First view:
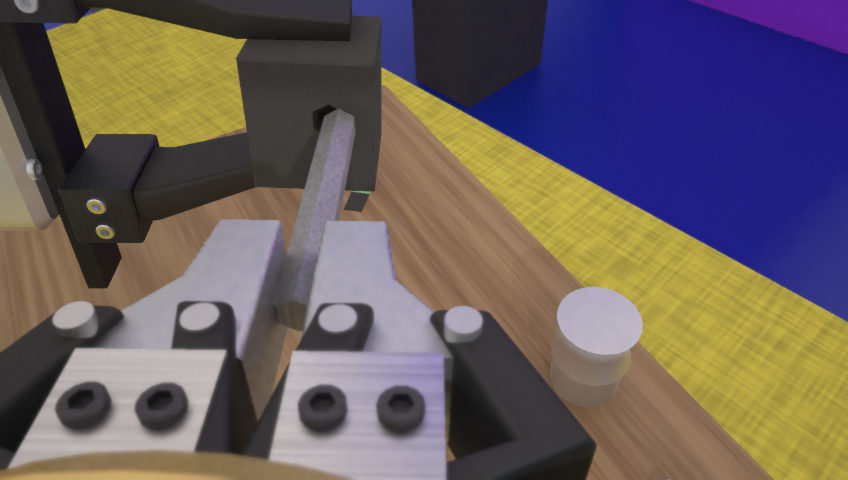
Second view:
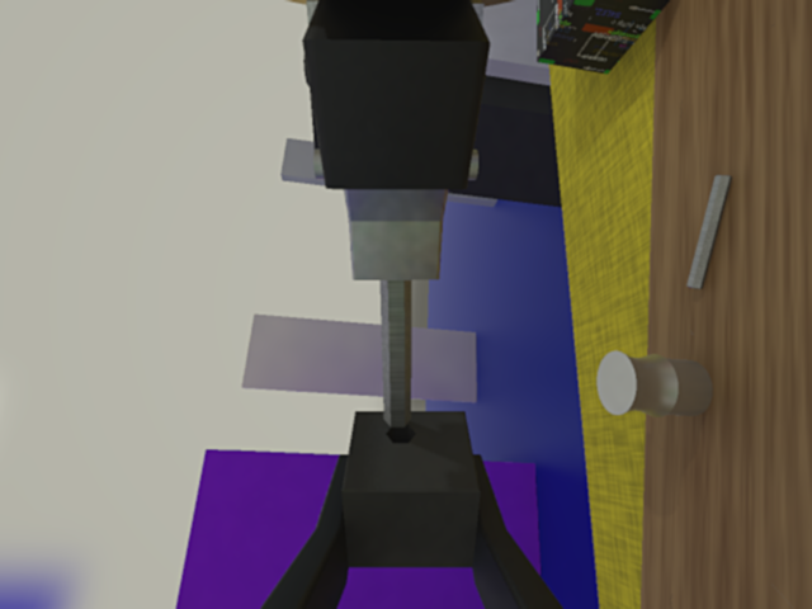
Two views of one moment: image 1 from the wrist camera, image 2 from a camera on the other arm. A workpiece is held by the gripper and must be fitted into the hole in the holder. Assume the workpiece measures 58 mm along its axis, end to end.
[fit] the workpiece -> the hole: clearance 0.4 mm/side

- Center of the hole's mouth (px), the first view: (329, 121)
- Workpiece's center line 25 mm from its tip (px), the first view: (325, 187)
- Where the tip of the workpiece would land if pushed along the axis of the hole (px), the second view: (397, 426)
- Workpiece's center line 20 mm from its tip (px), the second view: (396, 358)
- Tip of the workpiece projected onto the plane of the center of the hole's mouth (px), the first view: (341, 117)
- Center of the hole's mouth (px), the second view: (400, 433)
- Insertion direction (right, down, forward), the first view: [0.01, -0.63, 0.78]
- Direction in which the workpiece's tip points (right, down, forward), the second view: [0.00, 0.90, 0.43]

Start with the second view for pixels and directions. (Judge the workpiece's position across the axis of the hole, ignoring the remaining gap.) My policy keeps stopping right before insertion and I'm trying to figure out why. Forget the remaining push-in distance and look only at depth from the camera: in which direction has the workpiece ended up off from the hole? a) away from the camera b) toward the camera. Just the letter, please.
a

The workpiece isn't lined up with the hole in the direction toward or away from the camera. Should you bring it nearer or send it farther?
Nearer
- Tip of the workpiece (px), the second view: (397, 420)

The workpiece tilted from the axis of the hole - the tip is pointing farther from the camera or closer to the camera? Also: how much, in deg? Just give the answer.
0°
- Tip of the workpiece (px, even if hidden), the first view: (340, 123)

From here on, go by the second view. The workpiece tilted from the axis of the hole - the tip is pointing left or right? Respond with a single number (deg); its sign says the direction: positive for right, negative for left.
0
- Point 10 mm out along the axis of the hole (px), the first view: (323, 144)
